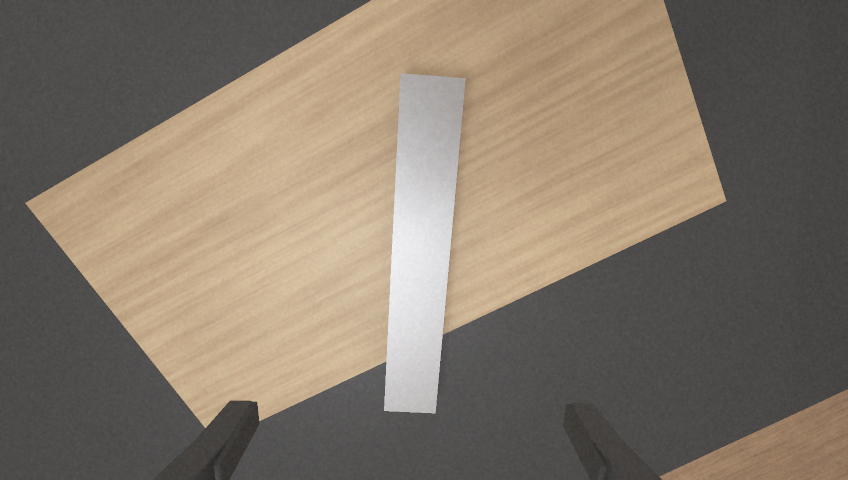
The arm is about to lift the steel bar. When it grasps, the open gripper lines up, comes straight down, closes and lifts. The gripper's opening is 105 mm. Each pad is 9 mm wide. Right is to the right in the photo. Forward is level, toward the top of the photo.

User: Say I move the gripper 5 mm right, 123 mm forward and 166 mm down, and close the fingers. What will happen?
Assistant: It swings in the fingers, since they grip too far from its center of mass.

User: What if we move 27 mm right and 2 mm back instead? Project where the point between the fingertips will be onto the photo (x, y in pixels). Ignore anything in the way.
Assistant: [489, 418]

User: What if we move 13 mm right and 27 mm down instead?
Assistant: [446, 366]

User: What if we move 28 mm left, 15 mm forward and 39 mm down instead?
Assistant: [348, 320]

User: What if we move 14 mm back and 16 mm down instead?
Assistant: [413, 415]

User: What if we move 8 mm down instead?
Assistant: [413, 398]

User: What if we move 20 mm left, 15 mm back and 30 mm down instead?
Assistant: [366, 395]

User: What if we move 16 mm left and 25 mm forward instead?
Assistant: [362, 347]

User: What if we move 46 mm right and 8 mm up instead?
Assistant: [552, 429]
